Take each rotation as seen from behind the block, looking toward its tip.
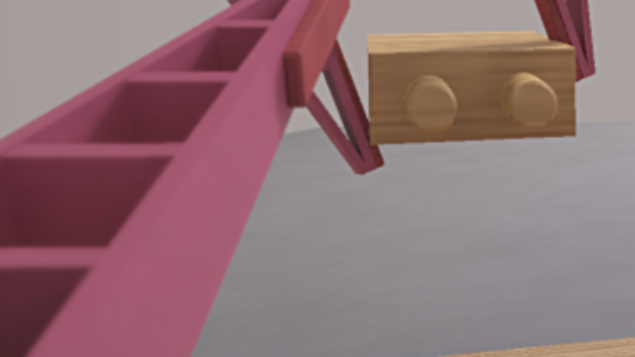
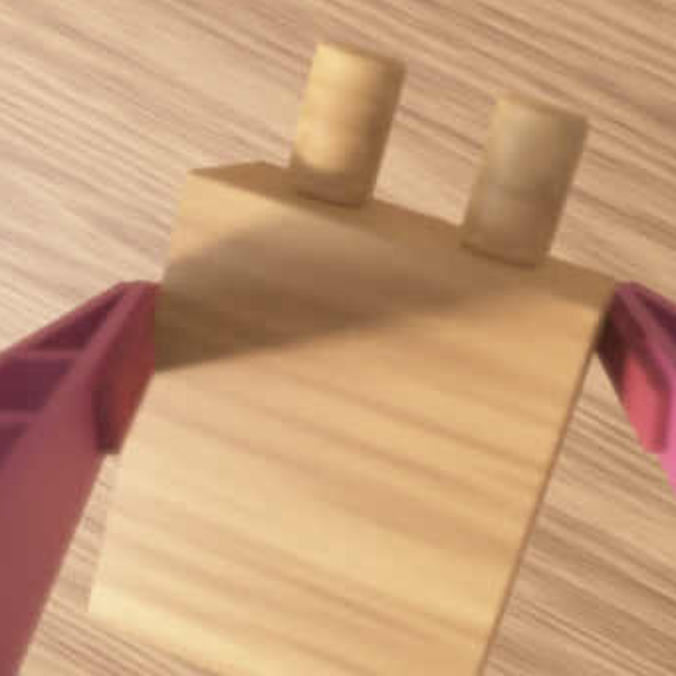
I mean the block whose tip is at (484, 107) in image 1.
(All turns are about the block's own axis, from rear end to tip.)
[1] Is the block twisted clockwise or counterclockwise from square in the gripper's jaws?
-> Counterclockwise
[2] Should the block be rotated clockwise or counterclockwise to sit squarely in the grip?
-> Clockwise
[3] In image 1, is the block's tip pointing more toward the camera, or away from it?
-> Toward
